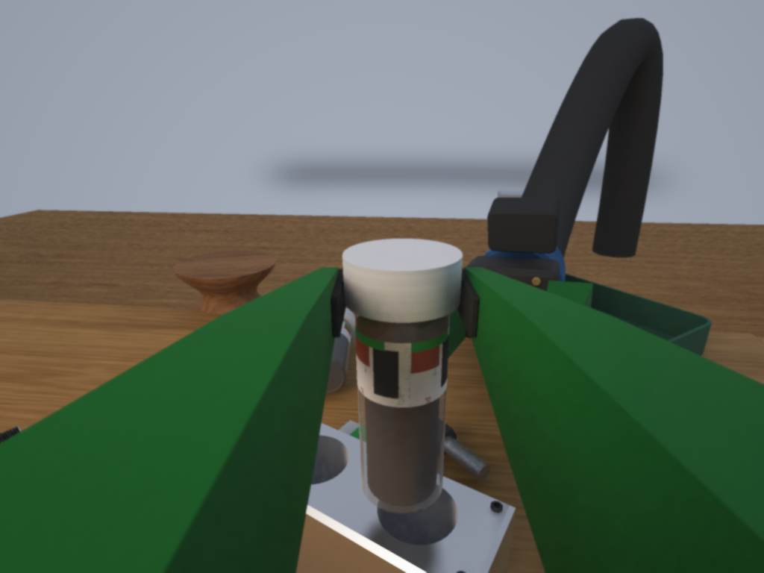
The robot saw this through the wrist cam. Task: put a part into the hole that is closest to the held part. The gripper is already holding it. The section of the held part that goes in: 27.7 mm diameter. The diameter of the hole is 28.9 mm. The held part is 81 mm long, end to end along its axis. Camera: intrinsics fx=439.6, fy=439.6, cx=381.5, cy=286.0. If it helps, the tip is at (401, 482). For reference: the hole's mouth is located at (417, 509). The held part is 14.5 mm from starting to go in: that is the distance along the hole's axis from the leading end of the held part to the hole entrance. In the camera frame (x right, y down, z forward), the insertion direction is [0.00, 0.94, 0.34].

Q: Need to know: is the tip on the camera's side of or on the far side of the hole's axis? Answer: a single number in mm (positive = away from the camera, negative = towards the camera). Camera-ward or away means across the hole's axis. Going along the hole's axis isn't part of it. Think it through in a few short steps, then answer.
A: Tip at (401, 482), hole at (417, 509)
Gap along the axis ≈ 14.5 mm
Pushed straight in, it lands at (401, 515)
Its miss has a component of 7.0 px towards the camera
Scale that way ≈ 2.3 px/mm
Offset = 7.0 / 2.3 = 3.0 mm
Answer: -3.0
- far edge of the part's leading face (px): (403, 457)
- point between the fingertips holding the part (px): (400, 285)
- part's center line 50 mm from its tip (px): (402, 352)
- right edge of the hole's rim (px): (457, 511)
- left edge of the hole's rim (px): (377, 506)
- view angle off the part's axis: 46°
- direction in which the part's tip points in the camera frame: [0.01, 0.94, 0.34]
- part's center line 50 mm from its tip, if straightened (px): (404, 352)
